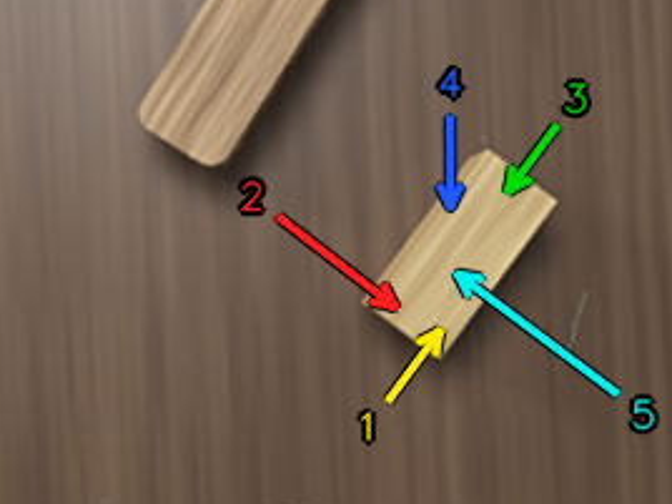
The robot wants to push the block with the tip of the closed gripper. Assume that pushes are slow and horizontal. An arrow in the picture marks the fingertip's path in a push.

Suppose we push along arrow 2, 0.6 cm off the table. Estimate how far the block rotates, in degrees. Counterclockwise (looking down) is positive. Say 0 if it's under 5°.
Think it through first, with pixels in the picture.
The push goes from (279, 218) to (394, 306).
In the picture, it goes mostly right.
The center of mass is at (455, 254).
The push's line passes below the center of mass.
Pushing right, below the center of mass, turns it counterclockwise.
Answer: 24
